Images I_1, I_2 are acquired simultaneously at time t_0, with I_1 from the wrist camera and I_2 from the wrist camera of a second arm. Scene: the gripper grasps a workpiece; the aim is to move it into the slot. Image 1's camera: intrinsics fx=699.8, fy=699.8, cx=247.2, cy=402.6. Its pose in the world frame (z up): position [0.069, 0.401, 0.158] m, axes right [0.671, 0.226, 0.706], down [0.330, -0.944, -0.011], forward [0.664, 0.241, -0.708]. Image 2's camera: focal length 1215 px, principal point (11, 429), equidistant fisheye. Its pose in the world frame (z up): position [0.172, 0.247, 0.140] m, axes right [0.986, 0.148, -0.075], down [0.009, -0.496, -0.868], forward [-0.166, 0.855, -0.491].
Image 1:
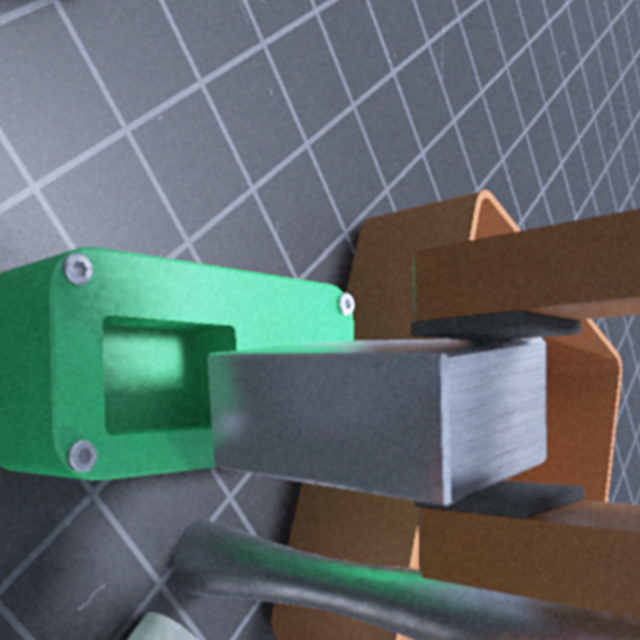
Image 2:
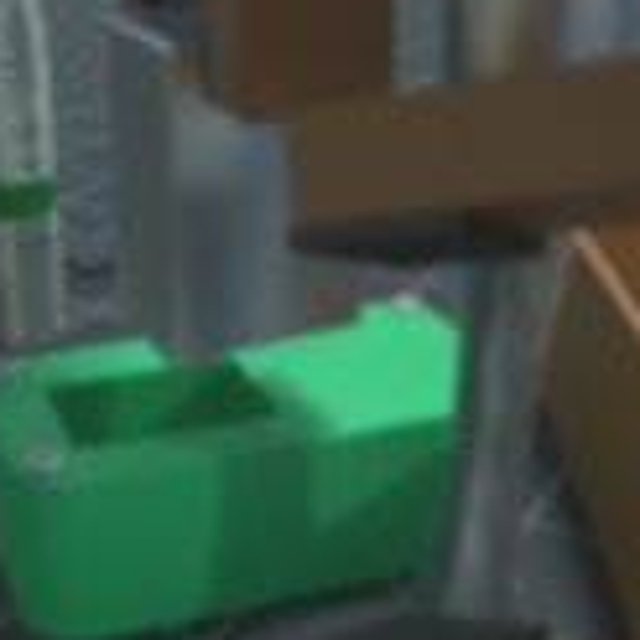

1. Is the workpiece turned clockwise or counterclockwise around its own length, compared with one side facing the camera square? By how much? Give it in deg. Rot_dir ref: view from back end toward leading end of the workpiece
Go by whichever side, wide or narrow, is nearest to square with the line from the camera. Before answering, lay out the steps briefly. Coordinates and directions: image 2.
Across its leading end, its midline runs from (144, 337) to (324, 299)
Square to the camera, that would run from (136, 314) to (339, 322)
So it's rolled about 29° counterclockwise
Final answer: 29° counterclockwise
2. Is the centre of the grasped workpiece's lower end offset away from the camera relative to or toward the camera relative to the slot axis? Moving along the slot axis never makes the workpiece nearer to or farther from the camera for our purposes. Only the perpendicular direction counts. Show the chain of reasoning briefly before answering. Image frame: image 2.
Image 2: leading end at (237, 318), slot at (159, 400)
Image 1: leading end at (270, 400), slot at (176, 375)
Let g be the gap along the axis, d the offset away from image 2's camera, and s the offset to the right in image 2
s ≈ 14.1 mm
In image 2 it looks 14.3 mm out along the axis: 0.88 g + 0.47 d - 0.02 s = 14.3
In image 1 it looks 6.7 mm across the axis (down is positive): -0.92 d + 0.39 s = 6.7
Solving: g = 17.3 mm, d = -1.3 mm
Final answer: toward
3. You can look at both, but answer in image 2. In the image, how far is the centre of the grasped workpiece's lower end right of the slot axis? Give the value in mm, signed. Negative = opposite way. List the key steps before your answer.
Leading end at (237, 318), slot at (159, 400)
Gap along the axis ≈ 17.2 mm
Pushed straight in, it lands at (236, 404)
Its miss has a component of 77.2 px right
Scale that way ≈ 5.49 px/mm
Offset = 77.2 / 5.49 = 14.1 mm
Final answer: 14.1
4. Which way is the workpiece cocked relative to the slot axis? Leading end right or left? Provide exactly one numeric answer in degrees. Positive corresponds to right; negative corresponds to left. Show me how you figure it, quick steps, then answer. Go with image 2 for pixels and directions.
Leading end at (237, 318)
30 mm back along its center line: (242, 157)
If it were straight, that would be at (237, 154)
The difference has a component of 4.0 px right
At about 6.07 px/mm, that's 4.0 / 6.07 = 0.7 mm
Its back end leans asin(0.7 / 30) = 1° that way, so its leading end points left
Final answer: -1
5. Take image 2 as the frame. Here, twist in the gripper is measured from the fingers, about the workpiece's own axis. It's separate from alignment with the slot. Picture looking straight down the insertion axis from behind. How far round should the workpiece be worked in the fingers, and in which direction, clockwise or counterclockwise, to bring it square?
6° clockwise
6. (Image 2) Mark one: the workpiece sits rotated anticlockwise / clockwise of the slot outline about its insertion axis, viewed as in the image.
anticlockwise
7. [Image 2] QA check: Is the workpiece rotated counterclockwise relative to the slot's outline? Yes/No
Yes
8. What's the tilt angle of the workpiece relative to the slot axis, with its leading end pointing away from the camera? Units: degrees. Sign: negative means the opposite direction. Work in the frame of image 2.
3
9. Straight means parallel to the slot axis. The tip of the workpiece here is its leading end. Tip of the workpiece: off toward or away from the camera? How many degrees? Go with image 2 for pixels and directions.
Away, 3°
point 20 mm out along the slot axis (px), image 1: (237, 372)
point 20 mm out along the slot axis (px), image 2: (157, 300)
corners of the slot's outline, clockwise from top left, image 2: (40, 387), (233, 356), (284, 414), (74, 451)
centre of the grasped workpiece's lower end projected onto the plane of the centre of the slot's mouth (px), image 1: (218, 401)
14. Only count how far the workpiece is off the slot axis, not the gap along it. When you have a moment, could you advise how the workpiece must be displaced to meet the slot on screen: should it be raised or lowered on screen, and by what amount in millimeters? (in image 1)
Raised, 6.3 mm
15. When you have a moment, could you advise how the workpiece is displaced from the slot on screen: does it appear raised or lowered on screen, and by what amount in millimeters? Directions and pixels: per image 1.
Lowered, 6.3 mm
